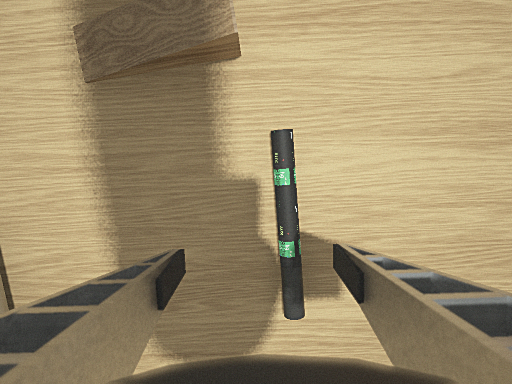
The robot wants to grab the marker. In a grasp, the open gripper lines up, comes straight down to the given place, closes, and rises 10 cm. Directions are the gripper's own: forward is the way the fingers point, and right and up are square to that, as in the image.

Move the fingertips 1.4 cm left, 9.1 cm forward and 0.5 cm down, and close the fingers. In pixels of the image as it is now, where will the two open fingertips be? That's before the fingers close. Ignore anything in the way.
[194, 227] and [284, 224]

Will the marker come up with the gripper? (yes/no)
no
